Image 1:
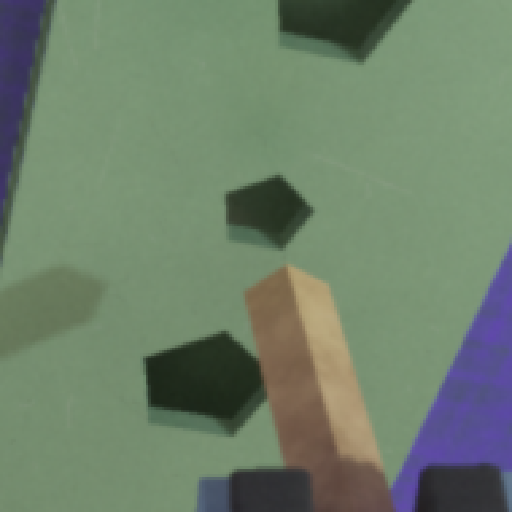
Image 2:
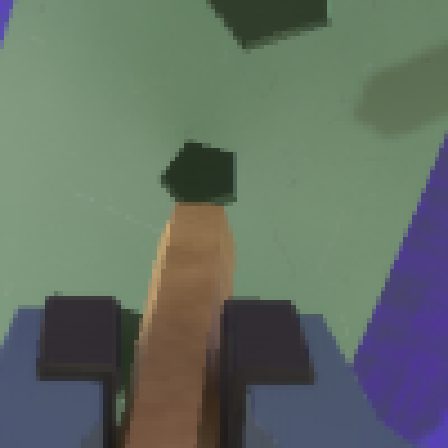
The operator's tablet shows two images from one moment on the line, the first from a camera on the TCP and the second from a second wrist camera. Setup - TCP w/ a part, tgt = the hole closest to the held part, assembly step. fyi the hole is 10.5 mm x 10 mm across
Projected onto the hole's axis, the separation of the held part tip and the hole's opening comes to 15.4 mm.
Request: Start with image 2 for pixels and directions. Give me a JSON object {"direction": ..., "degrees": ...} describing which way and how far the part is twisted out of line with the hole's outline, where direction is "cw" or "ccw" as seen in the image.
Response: {"direction": "ccw", "degrees": 15}

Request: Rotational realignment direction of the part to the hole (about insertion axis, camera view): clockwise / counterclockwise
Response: clockwise

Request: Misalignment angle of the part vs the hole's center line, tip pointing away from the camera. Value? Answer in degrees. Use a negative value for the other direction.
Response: 2

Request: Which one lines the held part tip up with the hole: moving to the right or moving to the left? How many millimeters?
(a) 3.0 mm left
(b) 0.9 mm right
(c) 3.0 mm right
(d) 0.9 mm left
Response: b

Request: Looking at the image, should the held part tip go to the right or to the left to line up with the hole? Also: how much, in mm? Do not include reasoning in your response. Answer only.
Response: Right, 0.9 mm

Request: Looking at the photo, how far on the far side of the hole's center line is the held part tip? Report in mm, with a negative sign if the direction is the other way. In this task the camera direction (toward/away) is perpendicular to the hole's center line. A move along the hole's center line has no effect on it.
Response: 0.3

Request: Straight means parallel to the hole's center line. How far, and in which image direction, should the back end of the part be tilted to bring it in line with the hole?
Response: 5° to the right

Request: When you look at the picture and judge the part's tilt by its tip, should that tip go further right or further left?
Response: The tip should go further left.
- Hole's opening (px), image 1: (266, 214)
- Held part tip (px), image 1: (284, 296)
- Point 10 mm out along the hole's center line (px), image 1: (272, 268)
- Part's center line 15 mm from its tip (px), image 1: (310, 394)
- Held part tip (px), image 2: (198, 233)
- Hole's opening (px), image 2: (201, 178)
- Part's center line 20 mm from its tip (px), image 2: (186, 311)
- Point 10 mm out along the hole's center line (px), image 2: (204, 211)
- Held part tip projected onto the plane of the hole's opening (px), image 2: (194, 181)
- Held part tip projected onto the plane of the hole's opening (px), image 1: (274, 210)

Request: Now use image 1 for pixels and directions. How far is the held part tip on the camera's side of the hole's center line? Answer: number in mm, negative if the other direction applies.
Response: 0.3

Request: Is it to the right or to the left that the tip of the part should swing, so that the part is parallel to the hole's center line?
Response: Right

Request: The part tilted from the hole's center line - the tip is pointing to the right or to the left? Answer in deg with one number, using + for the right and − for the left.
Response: -5
